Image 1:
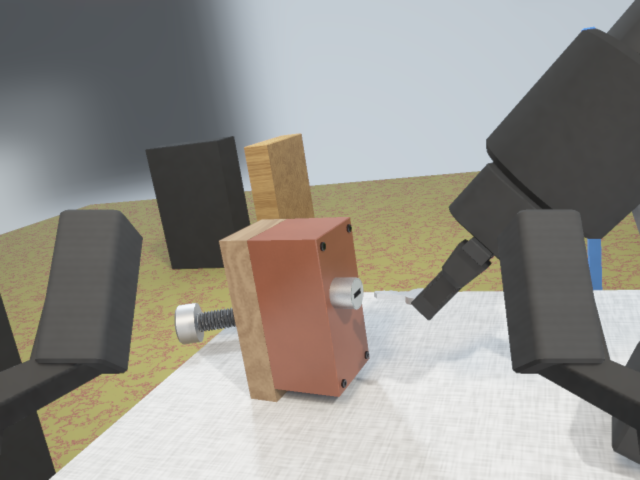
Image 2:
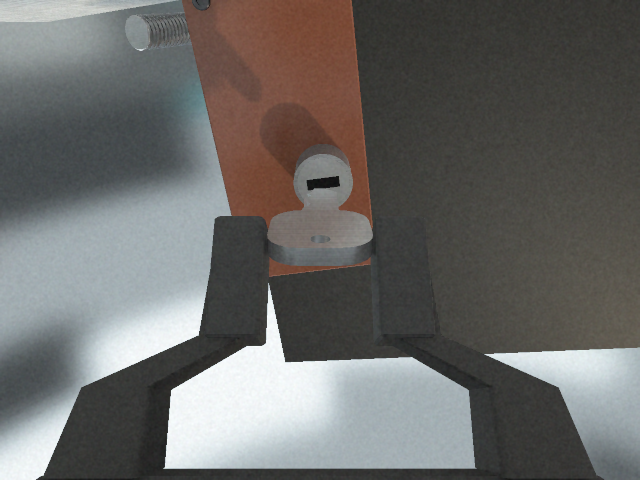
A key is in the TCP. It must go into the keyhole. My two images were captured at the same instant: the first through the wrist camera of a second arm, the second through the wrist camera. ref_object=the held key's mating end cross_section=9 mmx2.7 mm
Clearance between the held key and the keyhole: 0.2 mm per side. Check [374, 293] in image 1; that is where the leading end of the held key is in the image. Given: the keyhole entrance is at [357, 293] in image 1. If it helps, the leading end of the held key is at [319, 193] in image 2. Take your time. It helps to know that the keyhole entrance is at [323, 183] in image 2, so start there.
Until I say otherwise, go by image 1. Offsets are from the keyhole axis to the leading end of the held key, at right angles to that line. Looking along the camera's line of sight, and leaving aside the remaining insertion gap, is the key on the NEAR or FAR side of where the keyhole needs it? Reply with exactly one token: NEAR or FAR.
FAR
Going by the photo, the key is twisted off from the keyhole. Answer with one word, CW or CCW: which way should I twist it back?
CCW
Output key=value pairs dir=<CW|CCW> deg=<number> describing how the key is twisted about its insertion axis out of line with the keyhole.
dir=CW deg=8
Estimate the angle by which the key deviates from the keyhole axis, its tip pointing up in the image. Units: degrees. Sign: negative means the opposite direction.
+1
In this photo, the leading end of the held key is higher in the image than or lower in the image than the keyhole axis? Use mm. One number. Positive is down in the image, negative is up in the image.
0
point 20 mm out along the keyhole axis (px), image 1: [391, 294]
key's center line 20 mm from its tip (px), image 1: [410, 296]
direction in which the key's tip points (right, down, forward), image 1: [-0.89, -0.01, 0.46]
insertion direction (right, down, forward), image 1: [-0.89, 0.01, 0.46]
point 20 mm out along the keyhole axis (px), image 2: [324, 207]
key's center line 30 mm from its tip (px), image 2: [319, 236]
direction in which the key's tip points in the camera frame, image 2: [-0.01, -0.39, 0.92]
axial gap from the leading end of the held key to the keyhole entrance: 10 mm
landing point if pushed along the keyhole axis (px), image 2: [319, 182]
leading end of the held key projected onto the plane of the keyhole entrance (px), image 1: [358, 293]
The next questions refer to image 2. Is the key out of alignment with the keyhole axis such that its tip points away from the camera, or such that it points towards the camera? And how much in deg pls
away, 1°
